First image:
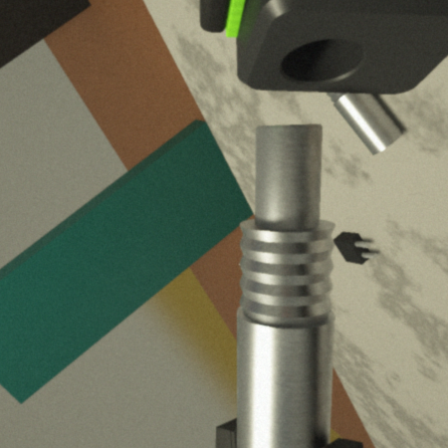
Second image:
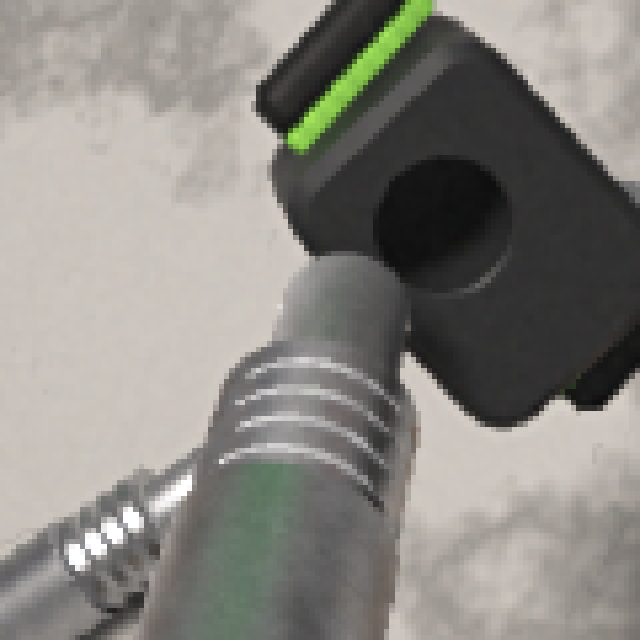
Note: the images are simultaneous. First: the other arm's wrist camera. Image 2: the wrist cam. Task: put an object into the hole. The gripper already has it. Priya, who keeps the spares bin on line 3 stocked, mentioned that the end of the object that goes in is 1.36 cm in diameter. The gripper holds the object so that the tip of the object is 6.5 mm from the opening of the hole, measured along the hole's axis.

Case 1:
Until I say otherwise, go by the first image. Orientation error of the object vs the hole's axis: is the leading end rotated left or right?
Right
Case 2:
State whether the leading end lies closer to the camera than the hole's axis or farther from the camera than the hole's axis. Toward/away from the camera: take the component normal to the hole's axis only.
Farther
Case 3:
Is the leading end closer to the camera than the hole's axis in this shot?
No
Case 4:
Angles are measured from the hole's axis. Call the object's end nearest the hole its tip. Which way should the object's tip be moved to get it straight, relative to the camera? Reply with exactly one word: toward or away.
away
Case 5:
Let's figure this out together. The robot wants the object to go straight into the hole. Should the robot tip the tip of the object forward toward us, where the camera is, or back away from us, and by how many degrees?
Back away from us, 24 degrees.
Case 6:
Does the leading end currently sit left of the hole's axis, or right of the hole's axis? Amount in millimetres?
7 mm left
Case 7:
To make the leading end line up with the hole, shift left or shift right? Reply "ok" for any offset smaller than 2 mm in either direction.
Right
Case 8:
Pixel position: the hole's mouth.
[322, 63]
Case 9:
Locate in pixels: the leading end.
[288, 125]
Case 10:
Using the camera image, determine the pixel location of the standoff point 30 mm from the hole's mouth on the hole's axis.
[332, 216]
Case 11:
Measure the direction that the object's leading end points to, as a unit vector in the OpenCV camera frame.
[-0.03, -0.98, -0.21]
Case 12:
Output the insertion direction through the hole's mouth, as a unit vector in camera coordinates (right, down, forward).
[0.00, -0.98, 0.22]
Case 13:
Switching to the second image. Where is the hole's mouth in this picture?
[445, 227]
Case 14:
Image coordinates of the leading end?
[348, 305]
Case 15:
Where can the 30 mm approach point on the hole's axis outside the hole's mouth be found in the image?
[499, 297]
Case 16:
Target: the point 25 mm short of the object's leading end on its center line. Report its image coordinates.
[311, 448]
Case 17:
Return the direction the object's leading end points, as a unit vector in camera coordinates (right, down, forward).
[0.17, -0.62, 0.77]
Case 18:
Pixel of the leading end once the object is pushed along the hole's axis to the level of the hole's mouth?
[340, 289]
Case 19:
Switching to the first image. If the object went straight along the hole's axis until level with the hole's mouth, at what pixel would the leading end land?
[287, 96]
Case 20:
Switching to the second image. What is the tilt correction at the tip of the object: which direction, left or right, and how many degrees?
Left, 15°
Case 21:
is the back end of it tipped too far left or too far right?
left
